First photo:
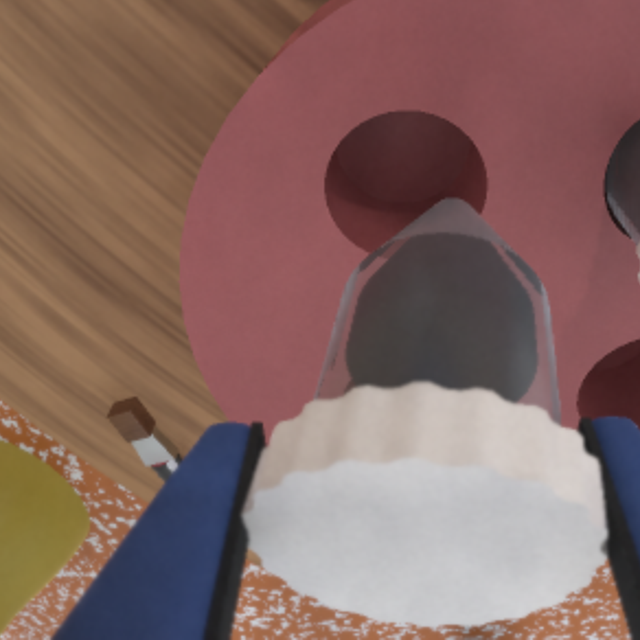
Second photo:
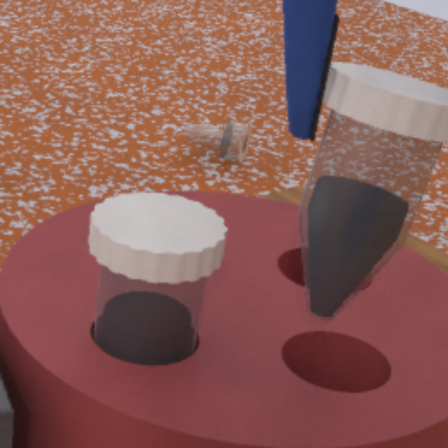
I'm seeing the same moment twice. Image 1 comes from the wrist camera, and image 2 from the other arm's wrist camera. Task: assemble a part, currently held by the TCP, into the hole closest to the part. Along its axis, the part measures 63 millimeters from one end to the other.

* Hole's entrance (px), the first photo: (406, 189)
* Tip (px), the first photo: (452, 216)
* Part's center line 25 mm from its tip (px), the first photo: (445, 314)
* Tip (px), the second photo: (320, 314)
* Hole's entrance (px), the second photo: (336, 360)
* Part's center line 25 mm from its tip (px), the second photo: (350, 228)
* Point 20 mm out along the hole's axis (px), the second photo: (351, 298)
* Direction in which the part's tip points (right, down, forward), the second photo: [-0.23, 0.86, 0.45]
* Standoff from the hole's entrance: 14.2 mm
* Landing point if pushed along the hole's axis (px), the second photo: (309, 358)
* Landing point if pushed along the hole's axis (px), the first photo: (445, 183)

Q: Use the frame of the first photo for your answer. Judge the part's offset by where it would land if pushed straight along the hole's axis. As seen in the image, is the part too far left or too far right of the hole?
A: Too far right

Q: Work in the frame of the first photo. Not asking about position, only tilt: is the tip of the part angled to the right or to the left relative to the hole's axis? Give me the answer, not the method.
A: Right

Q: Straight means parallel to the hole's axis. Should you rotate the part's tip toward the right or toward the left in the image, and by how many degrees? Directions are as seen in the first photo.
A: Toward the left, 8°

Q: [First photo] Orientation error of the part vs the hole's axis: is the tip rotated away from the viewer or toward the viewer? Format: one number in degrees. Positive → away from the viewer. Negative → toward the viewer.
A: -7

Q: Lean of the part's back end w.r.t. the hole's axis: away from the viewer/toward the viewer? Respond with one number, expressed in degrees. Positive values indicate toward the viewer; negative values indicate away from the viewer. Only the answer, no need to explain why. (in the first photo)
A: -7
